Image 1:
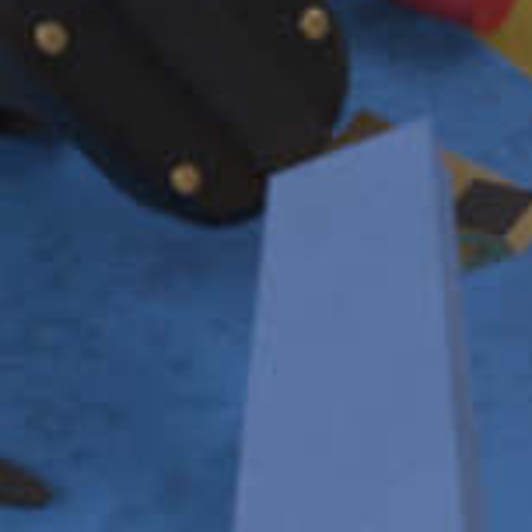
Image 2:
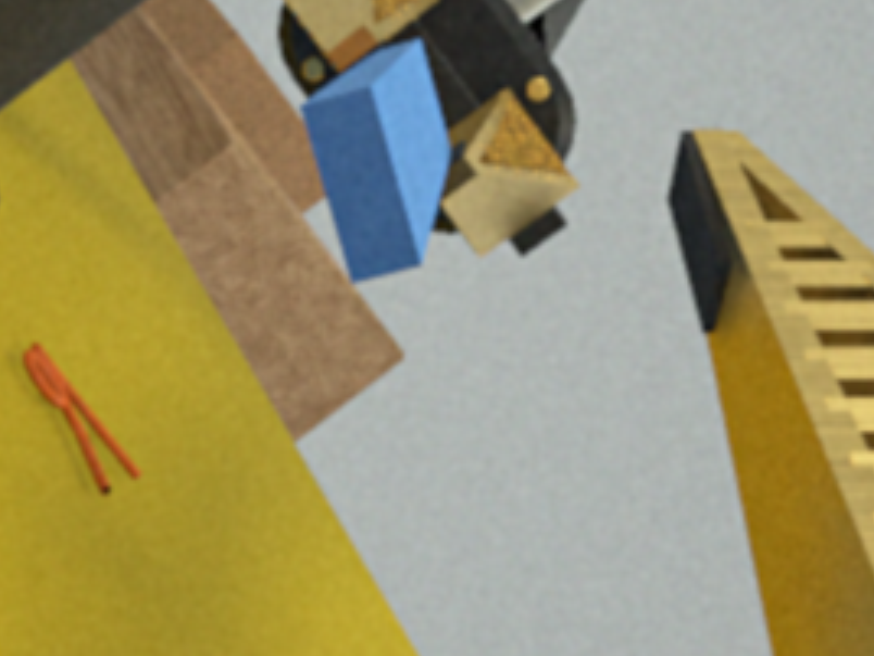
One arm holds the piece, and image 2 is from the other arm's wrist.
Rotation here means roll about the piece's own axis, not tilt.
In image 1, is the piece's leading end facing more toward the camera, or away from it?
away

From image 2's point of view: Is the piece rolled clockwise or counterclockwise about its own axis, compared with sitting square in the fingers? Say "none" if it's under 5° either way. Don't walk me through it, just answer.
clockwise

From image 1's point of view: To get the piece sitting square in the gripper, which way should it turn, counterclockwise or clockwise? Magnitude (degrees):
clockwise, 21°

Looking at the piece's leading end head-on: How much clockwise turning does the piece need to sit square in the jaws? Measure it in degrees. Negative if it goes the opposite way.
-21

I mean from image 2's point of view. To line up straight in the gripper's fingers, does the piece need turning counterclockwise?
yes
